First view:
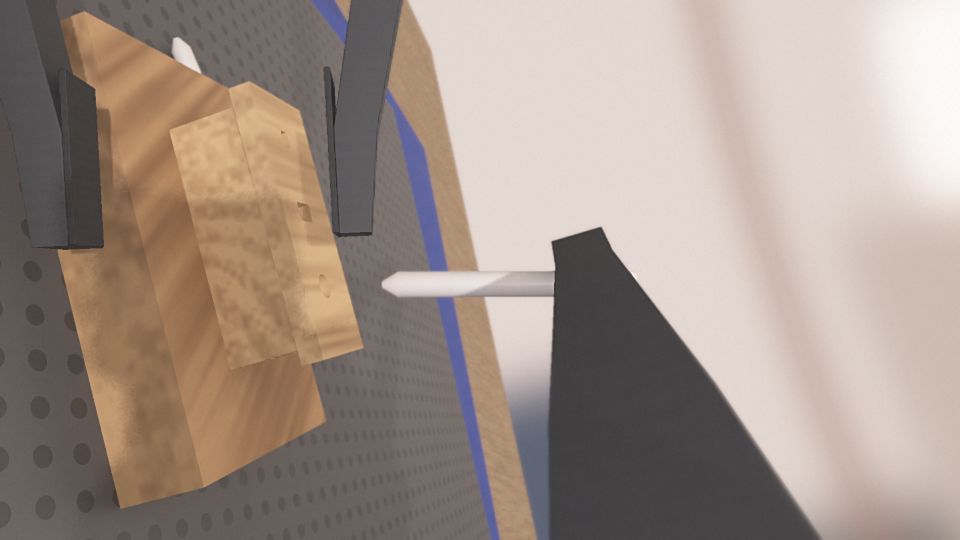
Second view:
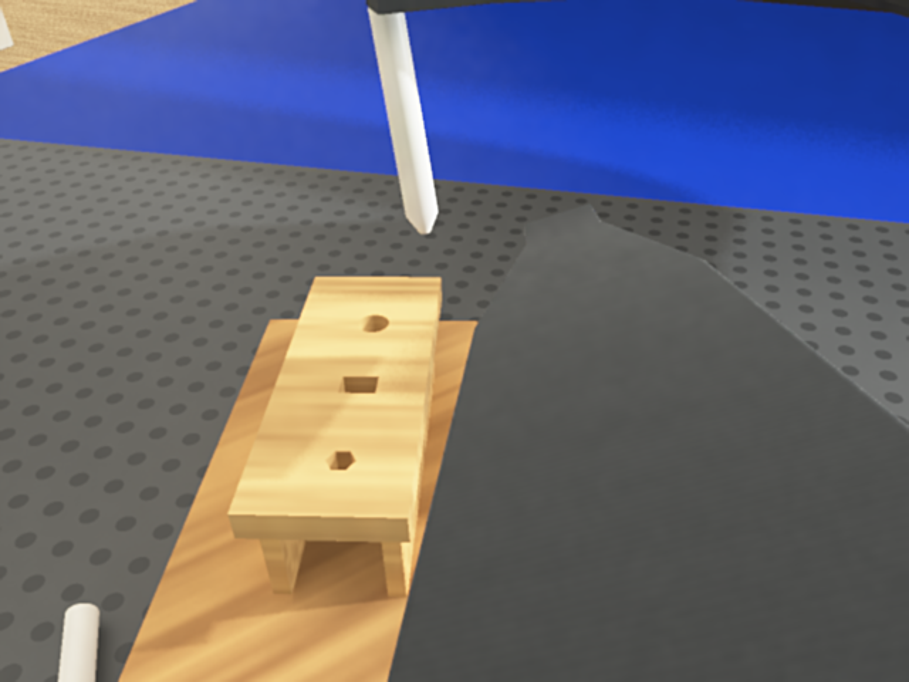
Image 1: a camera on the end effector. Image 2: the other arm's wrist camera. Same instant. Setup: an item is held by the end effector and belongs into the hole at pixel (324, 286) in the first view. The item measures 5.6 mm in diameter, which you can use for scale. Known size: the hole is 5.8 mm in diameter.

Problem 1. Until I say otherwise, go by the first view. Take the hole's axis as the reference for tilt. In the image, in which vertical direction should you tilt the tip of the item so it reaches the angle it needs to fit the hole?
Down
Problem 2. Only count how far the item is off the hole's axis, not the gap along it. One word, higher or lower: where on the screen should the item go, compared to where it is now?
higher
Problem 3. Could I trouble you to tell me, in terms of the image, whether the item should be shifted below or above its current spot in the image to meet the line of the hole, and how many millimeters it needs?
Above, 3 mm
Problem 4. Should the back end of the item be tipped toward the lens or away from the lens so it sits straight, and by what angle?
Toward the lens, 7°
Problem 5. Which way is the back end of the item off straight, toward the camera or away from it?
Away from the camera, by 7°.
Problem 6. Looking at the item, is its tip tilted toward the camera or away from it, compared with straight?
toward
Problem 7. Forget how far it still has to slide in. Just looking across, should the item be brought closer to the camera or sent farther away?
farther away
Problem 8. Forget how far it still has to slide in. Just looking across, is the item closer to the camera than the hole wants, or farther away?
closer
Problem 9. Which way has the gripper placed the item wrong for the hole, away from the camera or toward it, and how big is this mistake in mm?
Toward the camera, 11 mm.
